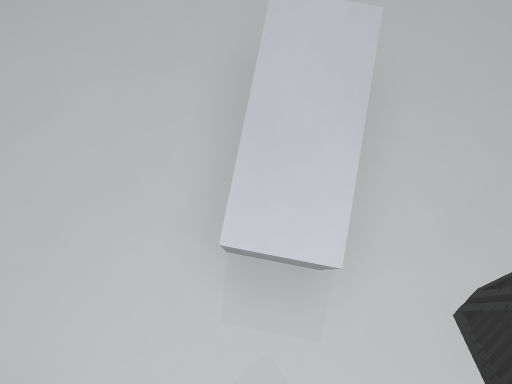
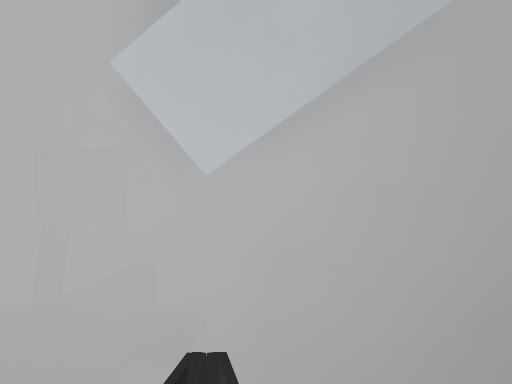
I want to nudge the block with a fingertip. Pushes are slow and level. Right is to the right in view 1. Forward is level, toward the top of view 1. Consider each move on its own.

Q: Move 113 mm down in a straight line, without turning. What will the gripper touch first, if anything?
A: Nothing

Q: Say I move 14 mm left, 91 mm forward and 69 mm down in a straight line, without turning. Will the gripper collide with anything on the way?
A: No.

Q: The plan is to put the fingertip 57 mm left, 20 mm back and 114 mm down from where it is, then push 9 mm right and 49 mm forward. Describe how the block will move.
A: It slides along with almost no turn.
